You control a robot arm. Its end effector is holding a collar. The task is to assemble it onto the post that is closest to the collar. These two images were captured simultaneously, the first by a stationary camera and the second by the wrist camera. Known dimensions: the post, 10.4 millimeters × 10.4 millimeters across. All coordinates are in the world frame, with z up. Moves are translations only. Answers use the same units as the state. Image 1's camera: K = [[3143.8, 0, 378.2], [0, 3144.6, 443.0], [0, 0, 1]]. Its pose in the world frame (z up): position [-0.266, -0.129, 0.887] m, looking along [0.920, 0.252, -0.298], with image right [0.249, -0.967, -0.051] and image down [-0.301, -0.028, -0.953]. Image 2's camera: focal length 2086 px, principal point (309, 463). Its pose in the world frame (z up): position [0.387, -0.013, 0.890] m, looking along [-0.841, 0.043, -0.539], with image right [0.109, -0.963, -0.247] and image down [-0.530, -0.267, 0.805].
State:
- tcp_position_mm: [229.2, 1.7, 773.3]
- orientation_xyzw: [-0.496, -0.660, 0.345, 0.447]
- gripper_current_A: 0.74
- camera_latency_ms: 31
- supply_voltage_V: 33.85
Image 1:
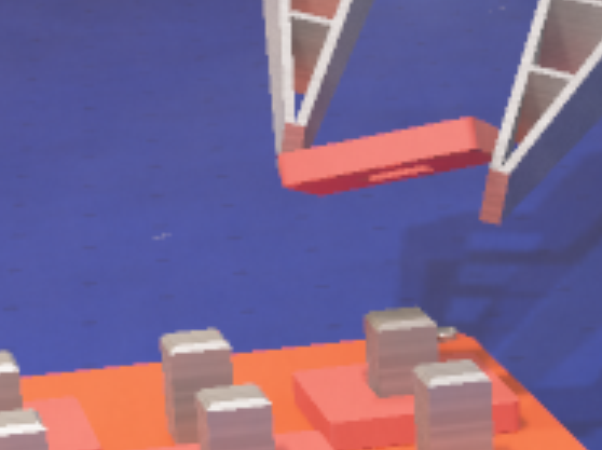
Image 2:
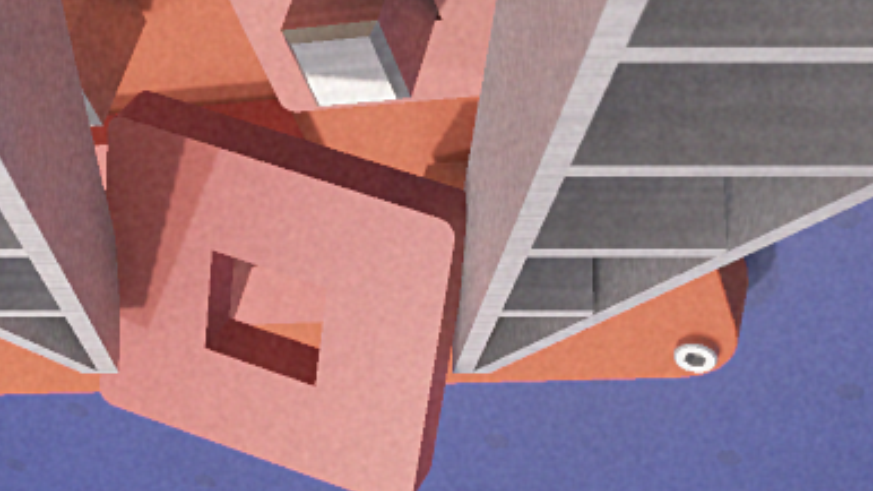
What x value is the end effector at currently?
229.2 mm
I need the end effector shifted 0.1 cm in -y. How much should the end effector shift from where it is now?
[0.0, -1.0, 0.0]
